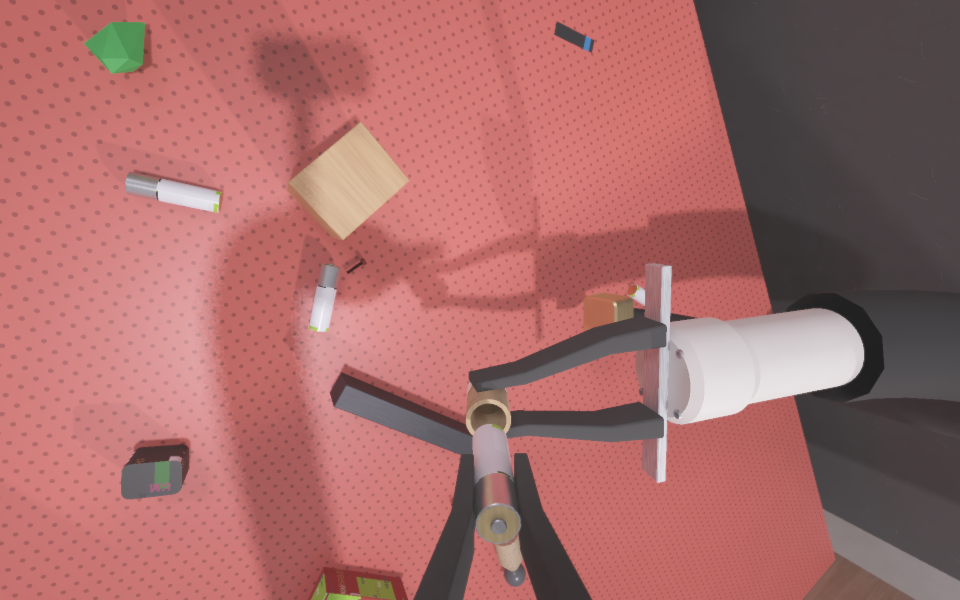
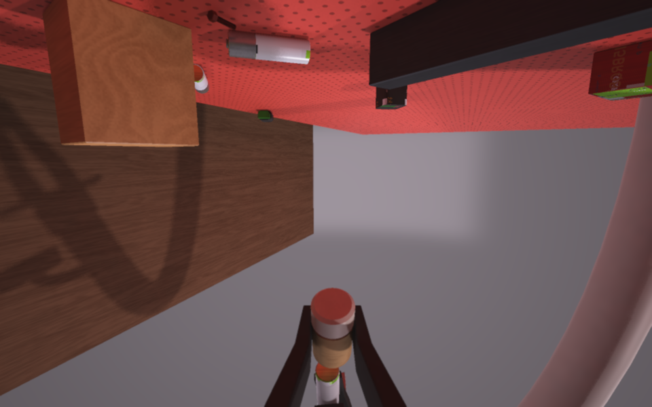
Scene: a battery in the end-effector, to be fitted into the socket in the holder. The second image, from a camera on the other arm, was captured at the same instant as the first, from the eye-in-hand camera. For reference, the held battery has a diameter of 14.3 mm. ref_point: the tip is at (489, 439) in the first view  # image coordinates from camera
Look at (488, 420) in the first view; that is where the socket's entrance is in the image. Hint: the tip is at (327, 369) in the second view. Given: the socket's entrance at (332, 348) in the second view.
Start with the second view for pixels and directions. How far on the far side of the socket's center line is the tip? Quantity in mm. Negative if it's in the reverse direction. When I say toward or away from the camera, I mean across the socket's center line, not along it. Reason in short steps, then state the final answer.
The second view: tip at (327, 369), socket at (332, 348)
The first view: tip at (489, 439), socket at (488, 420)
Let g be the gap along the axis, d the offset away from the second view's camera, and s the offset to the right in the second view
s ≈ -2.5 mm
In the second view it looks 11.1 mm out along the axis: 0.51 g - 0.86 d - 0.01 s = 11.1
In the first view it looks 0.1 mm across the axis (right is positive): -1.0 d + 0.04 s = 0.1
Solving: g = 21.4 mm, d = -0.2 mm
Answer: -0.2

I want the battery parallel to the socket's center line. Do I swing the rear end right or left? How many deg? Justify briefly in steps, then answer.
Tip at (327, 369)
30 mm back along its center line: (327, 395)
If it were straight, that would be at (327, 393)
The difference has a component of 0.7 px right
At about 1.55 px/mm, that's 0.7 / 1.55 = 0.5 mm
Its rear end leans asin(0.5 / 30) = 1° that way, so its tip points left
Answer: Left, 1 deg
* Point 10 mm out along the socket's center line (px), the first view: (488, 430)
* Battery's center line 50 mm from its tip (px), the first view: (498, 524)
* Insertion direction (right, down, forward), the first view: [0.00, -0.20, 0.98]
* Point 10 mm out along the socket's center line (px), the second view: (331, 358)
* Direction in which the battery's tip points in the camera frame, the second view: [-0.01, -0.85, -0.52]
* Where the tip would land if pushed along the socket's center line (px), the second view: (327, 349)
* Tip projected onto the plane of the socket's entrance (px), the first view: (488, 415)
